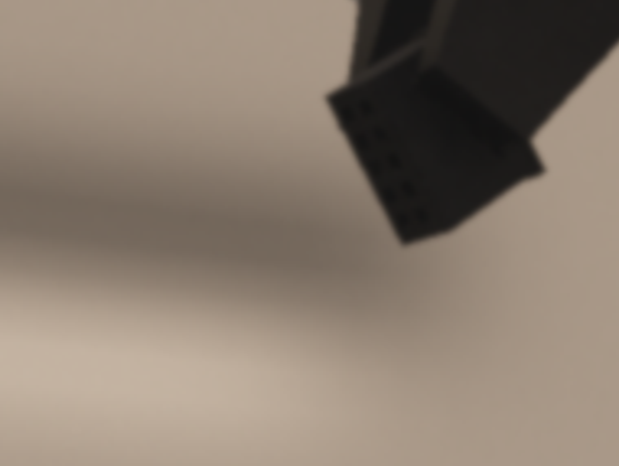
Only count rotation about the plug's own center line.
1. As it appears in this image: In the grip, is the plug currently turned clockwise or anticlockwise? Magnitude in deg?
clockwise, 8°

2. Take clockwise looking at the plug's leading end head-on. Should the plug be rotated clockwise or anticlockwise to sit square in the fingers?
anticlockwise
